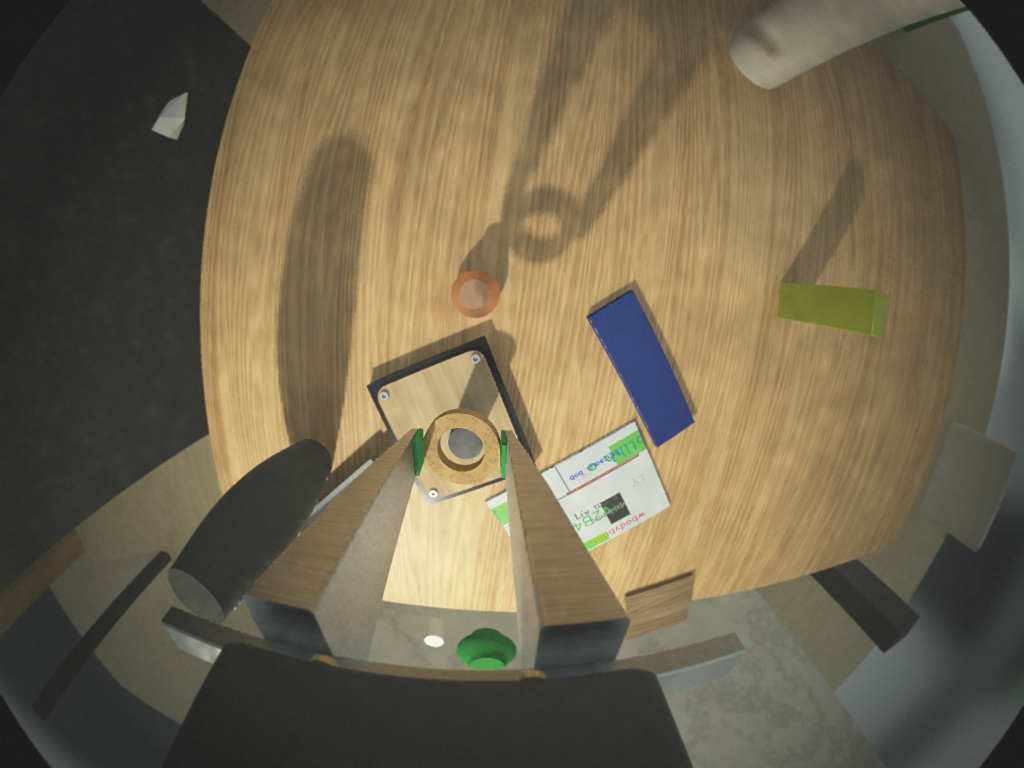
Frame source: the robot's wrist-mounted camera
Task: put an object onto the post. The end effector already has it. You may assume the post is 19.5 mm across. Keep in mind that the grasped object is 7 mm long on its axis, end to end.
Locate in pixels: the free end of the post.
(465, 443)
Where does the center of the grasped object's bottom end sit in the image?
(463, 444)
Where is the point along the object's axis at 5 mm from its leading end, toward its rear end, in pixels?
(461, 448)
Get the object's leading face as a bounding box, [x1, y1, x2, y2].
[426, 408, 500, 477]
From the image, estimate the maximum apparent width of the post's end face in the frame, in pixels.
35 px
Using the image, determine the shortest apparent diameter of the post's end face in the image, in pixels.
32 px
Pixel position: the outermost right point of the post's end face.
(483, 446)
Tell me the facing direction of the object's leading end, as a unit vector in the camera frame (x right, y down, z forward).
[0.03, -0.28, 0.96]
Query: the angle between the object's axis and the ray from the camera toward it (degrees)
25.6 degrees
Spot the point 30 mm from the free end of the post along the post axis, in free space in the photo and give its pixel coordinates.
(462, 468)
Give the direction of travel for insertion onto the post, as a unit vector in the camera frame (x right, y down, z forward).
[-0.07, -0.27, 0.96]
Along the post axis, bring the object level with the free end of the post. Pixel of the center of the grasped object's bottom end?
(467, 415)
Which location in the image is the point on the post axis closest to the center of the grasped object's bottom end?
(461, 477)
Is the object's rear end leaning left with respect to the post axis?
yes
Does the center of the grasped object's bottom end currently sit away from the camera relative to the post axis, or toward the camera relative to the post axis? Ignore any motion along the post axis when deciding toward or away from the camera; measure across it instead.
toward
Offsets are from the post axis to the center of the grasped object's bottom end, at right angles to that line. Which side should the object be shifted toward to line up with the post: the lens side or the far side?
the far side
